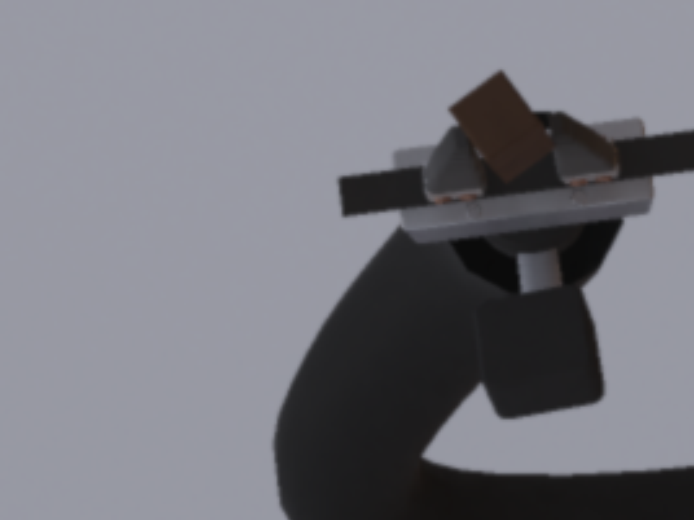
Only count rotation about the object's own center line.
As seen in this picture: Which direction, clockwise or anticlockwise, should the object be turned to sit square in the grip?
Clockwise
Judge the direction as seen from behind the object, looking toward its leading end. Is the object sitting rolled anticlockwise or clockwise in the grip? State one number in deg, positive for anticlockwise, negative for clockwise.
-28.5
